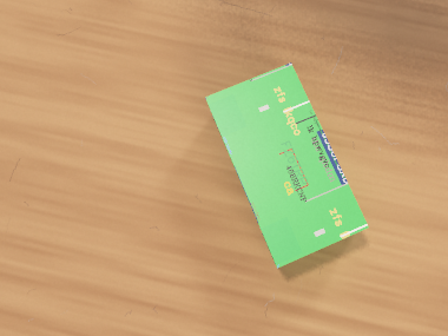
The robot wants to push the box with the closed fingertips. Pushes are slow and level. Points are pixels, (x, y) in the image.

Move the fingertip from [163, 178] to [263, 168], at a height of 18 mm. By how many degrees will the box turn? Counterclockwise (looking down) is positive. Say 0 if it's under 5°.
0
